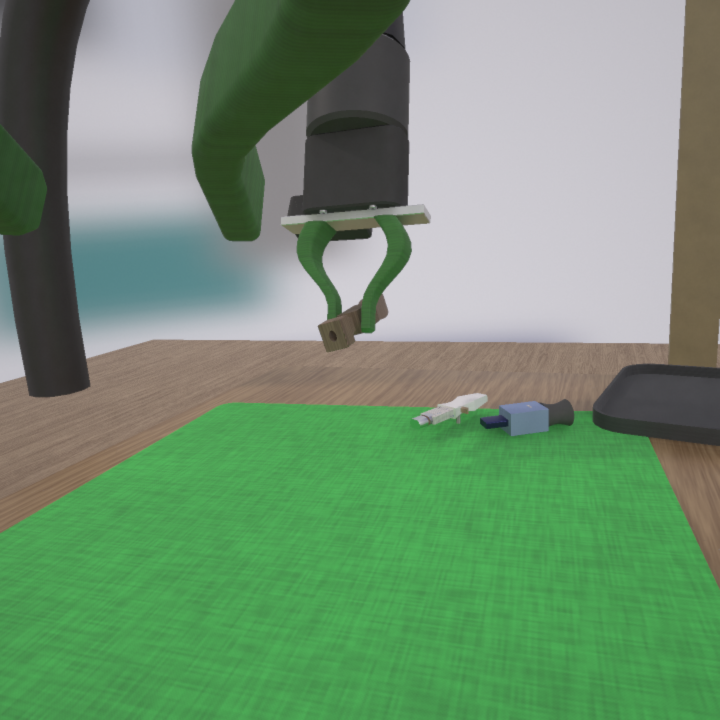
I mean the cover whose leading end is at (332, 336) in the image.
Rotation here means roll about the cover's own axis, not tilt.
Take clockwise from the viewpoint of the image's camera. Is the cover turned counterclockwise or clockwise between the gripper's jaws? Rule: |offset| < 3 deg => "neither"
counterclockwise
